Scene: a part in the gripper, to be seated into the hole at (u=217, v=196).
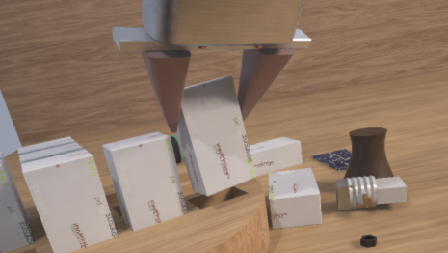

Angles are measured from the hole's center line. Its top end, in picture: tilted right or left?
left
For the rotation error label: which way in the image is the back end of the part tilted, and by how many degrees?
Left, 5.4°
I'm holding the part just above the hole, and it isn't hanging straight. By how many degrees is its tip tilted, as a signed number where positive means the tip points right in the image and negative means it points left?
5.4°
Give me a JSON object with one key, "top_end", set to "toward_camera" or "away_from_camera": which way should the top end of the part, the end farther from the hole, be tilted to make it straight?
{"top_end": "toward_camera"}
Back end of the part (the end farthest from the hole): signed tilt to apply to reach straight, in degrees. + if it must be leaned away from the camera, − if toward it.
-2.6°
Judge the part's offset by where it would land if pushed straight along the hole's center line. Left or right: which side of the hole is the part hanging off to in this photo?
right
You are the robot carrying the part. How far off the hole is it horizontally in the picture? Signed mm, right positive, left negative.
+7 mm
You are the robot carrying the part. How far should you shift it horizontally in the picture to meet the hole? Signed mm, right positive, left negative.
-7 mm
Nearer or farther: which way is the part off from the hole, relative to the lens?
Nearer
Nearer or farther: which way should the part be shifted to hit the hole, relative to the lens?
Farther
